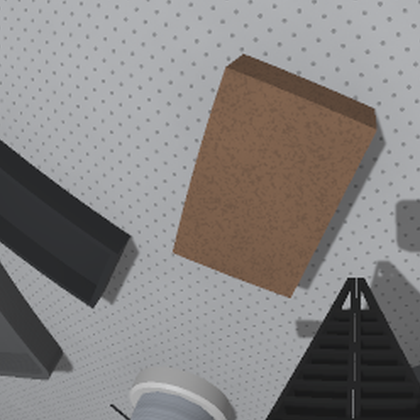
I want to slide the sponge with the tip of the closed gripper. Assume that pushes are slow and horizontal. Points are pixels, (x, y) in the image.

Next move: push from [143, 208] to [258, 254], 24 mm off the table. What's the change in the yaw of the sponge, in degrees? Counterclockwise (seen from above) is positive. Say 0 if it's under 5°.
33
